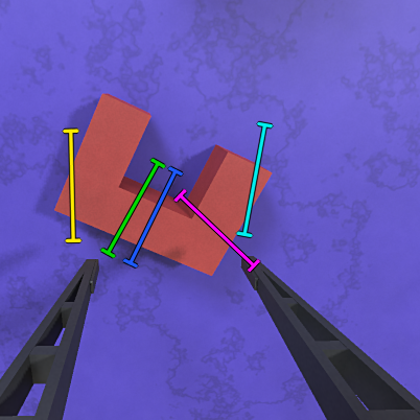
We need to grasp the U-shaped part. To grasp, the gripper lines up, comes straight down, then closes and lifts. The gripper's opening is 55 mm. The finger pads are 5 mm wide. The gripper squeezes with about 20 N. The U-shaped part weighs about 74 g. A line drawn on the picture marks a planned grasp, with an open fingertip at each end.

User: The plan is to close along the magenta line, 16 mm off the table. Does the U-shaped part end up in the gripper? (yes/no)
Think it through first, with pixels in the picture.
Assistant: Open fingertips: (180, 195) and (253, 265)
Way in: clear.
The fingers overlap it by 6 mm from their tips.
Width at the pads: 25 mm
Once gripped, the pads press on it about 15° from head-on.
Weight: about 74 g
Center of mass: (156, 192), 30 mm horizontally from the middle of where it's gripped
The pads can hold that.
Answer: yes
